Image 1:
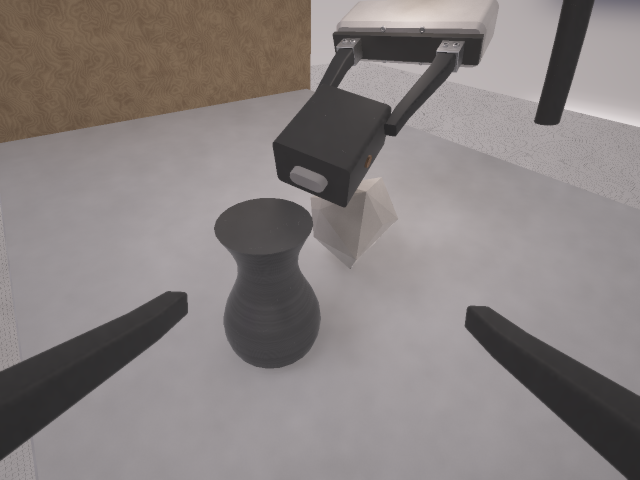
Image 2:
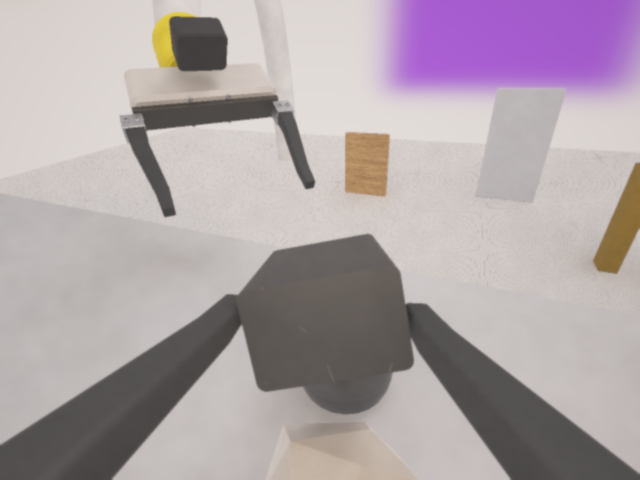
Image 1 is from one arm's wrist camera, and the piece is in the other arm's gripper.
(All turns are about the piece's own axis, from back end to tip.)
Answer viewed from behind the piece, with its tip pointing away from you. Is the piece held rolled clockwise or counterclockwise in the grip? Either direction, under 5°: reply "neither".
Counterclockwise

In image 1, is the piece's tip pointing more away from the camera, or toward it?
Toward
